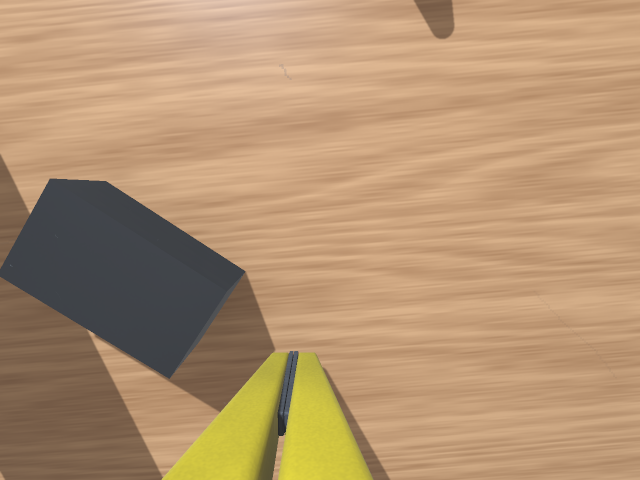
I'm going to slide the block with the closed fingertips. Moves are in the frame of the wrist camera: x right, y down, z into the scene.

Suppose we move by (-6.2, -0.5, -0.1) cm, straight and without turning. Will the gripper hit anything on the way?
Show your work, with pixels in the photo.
Path of the gripper's tip: (294, 359) to (121, 347)
Height above the table: 0.8 cm to 0.8 cm
After 2.5 cm, a finger hits the block at (173, 369).
Answer: Yes
